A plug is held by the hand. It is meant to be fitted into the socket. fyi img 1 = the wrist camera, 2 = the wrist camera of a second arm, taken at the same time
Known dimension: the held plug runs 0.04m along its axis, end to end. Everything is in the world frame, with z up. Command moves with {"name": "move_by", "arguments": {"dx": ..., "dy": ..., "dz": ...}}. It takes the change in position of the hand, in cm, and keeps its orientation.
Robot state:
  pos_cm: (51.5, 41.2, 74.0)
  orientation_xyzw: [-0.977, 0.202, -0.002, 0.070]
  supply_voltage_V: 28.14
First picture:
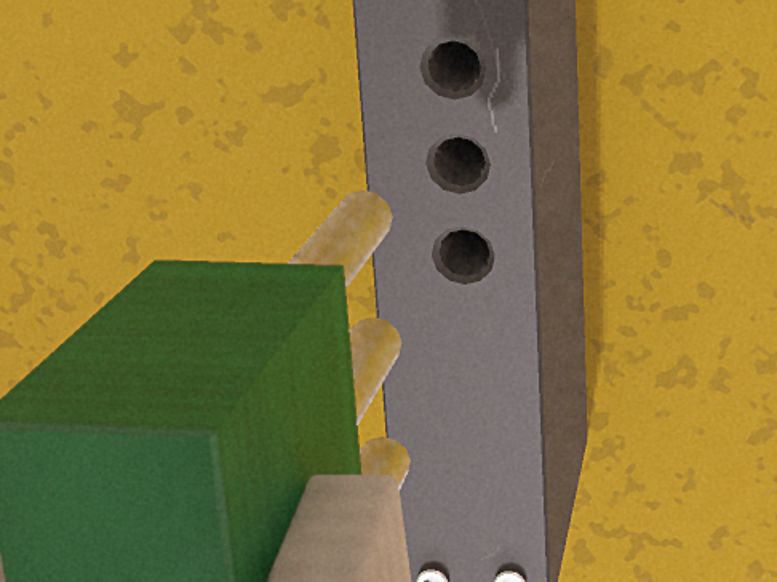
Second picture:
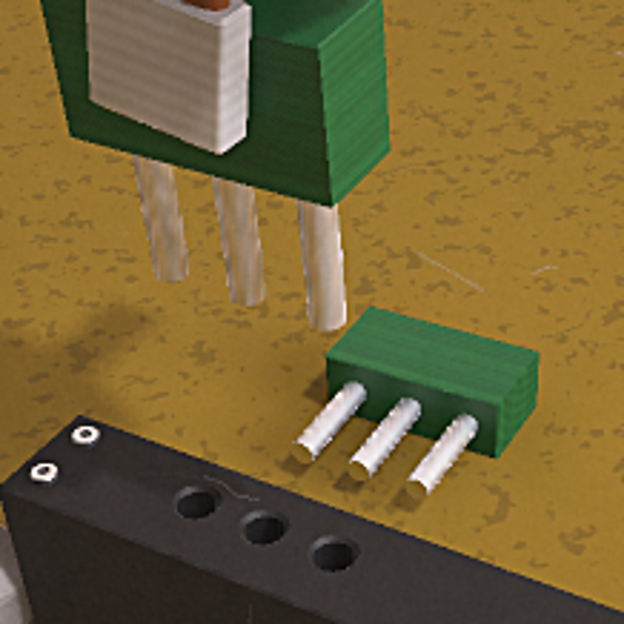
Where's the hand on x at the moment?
51.5 cm
